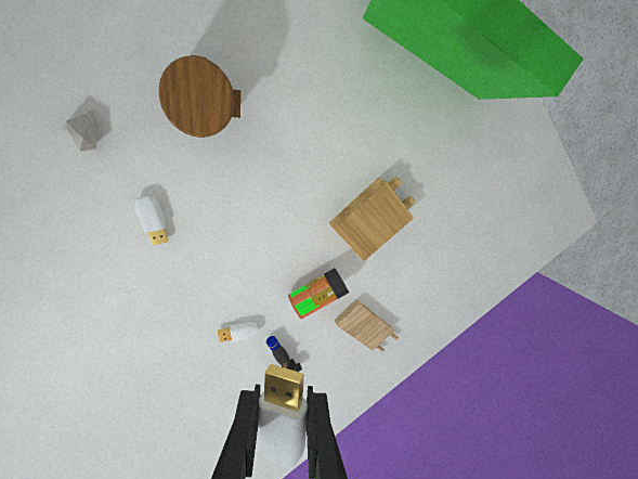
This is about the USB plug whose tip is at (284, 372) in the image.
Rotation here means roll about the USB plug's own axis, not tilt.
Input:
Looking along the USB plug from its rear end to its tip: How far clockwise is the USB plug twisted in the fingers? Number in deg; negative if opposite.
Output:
-20
